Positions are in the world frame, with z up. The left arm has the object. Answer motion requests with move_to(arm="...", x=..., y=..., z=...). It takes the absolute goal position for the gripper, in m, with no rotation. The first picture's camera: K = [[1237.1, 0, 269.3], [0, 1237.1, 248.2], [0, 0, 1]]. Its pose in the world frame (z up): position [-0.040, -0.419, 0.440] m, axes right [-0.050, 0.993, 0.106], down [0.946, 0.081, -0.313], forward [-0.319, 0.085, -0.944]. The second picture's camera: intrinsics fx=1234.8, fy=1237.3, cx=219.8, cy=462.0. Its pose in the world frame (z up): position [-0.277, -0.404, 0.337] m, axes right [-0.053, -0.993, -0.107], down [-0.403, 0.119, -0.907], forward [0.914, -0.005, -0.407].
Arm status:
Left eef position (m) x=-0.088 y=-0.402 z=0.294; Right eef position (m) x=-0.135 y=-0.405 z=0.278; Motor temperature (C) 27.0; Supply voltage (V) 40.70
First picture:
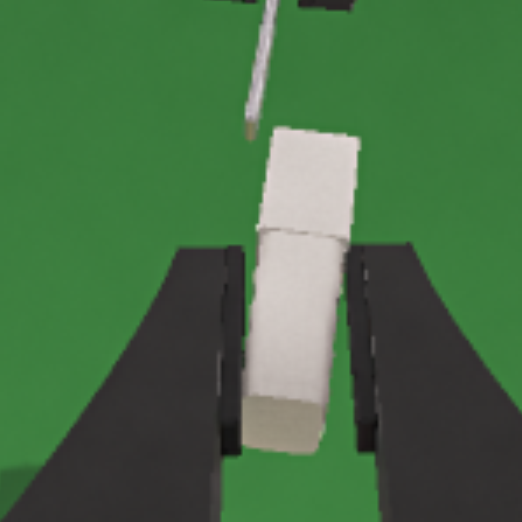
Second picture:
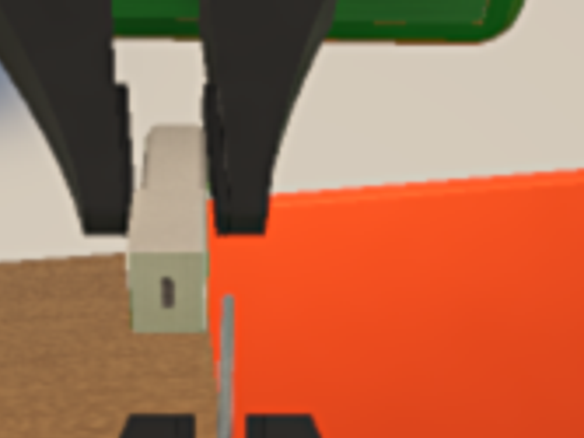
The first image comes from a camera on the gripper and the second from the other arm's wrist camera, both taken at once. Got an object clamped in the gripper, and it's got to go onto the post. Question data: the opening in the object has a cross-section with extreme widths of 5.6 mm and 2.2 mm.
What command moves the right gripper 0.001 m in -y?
move_to(arm="right", x=-0.135, y=-0.406, z=0.278)

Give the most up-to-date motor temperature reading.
27.0 C

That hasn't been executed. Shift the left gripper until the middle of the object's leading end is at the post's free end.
move_to(arm="left", x=-0.093, y=-0.410, z=0.292)
